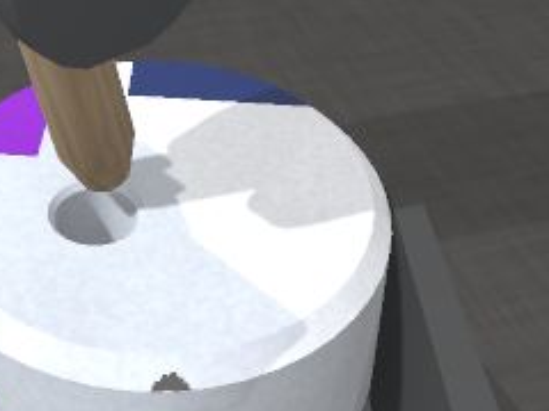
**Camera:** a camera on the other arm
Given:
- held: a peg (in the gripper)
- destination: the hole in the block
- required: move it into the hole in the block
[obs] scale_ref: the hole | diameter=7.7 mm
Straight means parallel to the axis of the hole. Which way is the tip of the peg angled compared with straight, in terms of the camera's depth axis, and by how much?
Away from the camera, 8°
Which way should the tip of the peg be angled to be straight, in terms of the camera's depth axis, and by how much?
Toward the camera, 8°
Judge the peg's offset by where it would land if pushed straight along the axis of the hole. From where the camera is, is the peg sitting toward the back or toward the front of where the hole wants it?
back
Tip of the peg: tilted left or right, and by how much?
Right by 13°
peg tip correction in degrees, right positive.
-13
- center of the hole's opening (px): (96, 210)
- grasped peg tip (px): (105, 172)
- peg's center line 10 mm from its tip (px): (81, 95)
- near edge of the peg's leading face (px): (106, 191)
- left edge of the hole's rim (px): (54, 211)
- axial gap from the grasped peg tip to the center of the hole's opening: 2.2 mm
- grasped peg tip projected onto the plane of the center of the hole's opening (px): (105, 191)
